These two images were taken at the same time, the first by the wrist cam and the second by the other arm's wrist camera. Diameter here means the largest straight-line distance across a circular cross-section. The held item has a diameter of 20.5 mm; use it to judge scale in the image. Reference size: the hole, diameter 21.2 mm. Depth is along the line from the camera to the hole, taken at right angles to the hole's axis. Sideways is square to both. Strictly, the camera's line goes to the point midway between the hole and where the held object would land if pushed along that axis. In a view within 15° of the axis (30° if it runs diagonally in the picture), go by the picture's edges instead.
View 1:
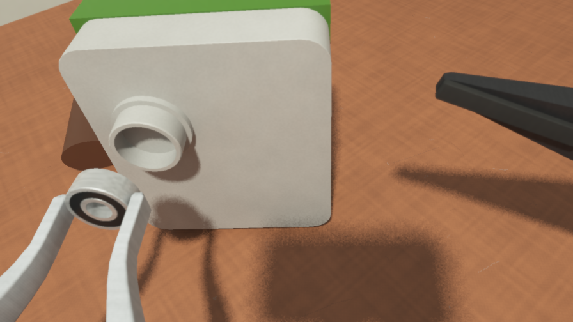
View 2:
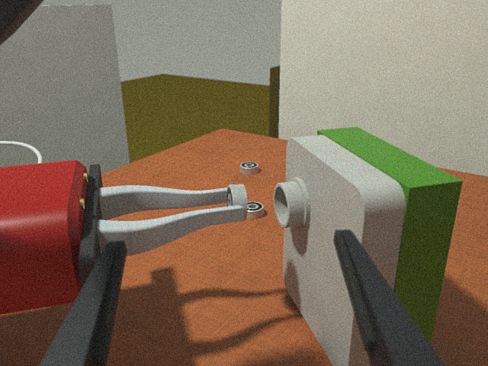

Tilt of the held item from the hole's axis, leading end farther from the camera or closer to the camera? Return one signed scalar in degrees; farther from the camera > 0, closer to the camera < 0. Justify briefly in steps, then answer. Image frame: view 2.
If it were straight, the held item would be seen about 76° from end-on
It's seen about 77° from end-on
Its back end leans 77 - 76 = 1° farther from the camera, so its leading end points closer to the camera
=> -1
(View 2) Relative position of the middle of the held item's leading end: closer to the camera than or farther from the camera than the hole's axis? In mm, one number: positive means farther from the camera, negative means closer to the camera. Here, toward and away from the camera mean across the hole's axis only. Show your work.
View 2: leading end at (243,202), hole at (280,205)
View 1: leading end at (109,191), hole at (145,149)
Let g be the gap along the axis, d the offset away from view 2's camera, and s the offset downward in view 2
s ≈ -4.2 mm
In view 2 it looks 20.2 mm out along the axis: 0.95 g + 0.32 d = 20.2
In view 1 it looks -6.0 mm across the axis (right is positive): -0.54 d + 0.84 s = -6.0
Solving: g = 19.7 mm, d = 4.6 mm
=> 4.6
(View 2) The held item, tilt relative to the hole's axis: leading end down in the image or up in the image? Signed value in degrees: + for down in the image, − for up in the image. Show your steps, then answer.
Leading end at (243,202)
10 mm back along its center line: (225,203)
If it were straight, that would be at (225,204)
The difference has a component of 1.4 px up in the image
At about 1.83 px/mm, that's 1.4 / 1.83 = 0.8 mm
Its back end leans asin(0.8 / 10) = 5° that way, so its leading end points down in the image
=> 5
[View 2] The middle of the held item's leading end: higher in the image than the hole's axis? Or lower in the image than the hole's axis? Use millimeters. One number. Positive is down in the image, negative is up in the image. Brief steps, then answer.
Leading end at (243,202), hole at (280,205)
Gap along the axis ≈ 19.9 mm
Pushed straight in, it lands at (277,198)
Its miss has a component of 7.6 px up in the image
Scale that way ≈ 1.79 px/mm
Offset = 7.6 / 1.79 = 4.2 mm
=> -4.2
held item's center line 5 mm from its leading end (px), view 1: (102,203)
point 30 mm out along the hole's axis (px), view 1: (119,220)
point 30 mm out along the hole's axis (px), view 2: (228,212)
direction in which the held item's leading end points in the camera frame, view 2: [0.97, -0.04, 0.22]
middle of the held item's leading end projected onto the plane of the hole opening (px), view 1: (127,145)
